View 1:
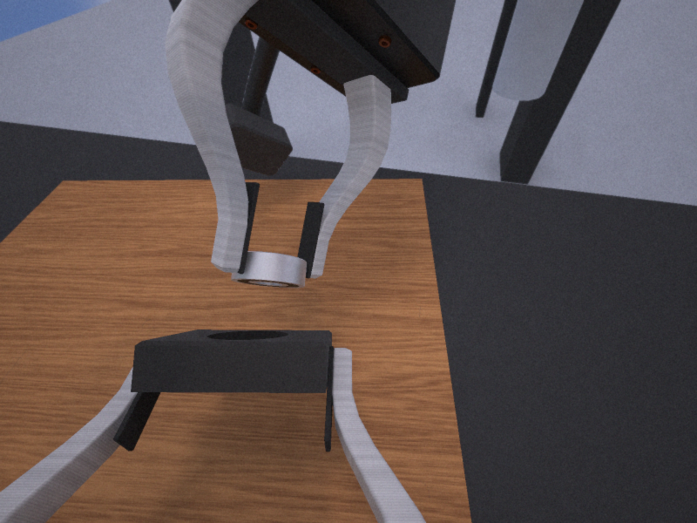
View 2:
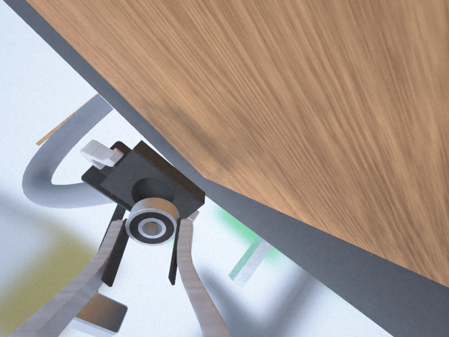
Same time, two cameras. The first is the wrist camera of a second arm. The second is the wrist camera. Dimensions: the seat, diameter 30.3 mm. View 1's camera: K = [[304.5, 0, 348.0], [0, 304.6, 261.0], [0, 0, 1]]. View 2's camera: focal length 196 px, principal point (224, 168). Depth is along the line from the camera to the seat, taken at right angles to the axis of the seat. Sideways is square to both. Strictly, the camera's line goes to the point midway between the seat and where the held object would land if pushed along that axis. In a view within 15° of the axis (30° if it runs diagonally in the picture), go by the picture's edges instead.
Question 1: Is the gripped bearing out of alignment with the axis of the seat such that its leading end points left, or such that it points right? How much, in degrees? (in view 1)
left, 4°
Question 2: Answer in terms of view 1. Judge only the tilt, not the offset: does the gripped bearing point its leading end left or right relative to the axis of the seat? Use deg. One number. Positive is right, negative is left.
-4
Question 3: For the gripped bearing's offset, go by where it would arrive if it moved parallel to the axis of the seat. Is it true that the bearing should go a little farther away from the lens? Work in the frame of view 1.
No
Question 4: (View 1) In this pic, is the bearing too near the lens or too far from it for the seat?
Too far
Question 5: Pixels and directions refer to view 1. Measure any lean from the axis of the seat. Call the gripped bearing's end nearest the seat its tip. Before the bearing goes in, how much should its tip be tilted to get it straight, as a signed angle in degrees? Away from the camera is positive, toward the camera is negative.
+2°
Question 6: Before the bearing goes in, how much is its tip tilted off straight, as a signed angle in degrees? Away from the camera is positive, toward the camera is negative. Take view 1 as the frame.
-2°
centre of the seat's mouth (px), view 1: (249, 334)
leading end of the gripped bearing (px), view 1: (268, 283)
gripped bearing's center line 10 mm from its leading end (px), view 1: (271, 260)
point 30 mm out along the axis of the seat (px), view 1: (252, 259)
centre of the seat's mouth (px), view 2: (153, 195)
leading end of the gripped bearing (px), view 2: (155, 216)
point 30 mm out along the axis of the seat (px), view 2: (138, 226)
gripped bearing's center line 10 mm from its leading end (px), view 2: (152, 228)
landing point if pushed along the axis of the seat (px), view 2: (163, 197)
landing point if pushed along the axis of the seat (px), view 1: (266, 333)
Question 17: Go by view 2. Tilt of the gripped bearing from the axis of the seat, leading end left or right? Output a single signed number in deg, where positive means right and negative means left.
-5
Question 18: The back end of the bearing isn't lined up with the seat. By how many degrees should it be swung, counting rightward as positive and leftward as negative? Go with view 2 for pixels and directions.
-5°
